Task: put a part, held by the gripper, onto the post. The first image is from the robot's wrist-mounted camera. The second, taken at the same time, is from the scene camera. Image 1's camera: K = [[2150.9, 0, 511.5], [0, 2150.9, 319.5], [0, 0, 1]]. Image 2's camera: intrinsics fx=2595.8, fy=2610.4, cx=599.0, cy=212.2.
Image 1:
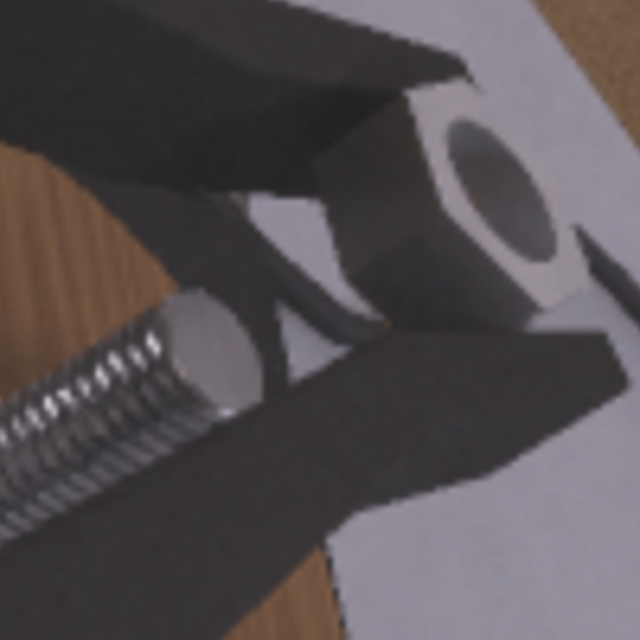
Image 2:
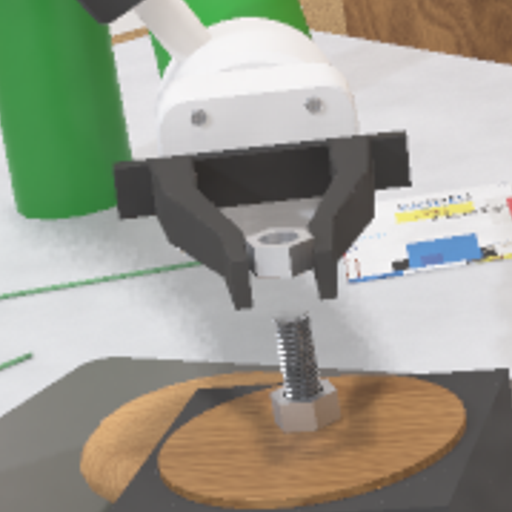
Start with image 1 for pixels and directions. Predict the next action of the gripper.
Swing the part's rear end 3.0° down in the image, pivoting on its leading end. Move the part 1 mm up in the image and 3 mm towards the camera. Then push it straight on.
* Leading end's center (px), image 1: (403, 258)
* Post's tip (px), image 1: (216, 351)
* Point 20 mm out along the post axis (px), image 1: (448, 209)
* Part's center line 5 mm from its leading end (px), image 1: (461, 219)
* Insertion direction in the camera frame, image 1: [-0.79, 0.45, 0.42]
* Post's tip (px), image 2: (290, 314)
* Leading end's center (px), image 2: (282, 268)
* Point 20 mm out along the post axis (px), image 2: (278, 242)
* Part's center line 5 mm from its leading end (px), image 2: (280, 250)
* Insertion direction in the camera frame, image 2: [0.12, 0.95, 0.30]
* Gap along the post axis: 14 mm
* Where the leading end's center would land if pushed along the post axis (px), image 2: (290, 318)
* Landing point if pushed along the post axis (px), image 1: (247, 353)
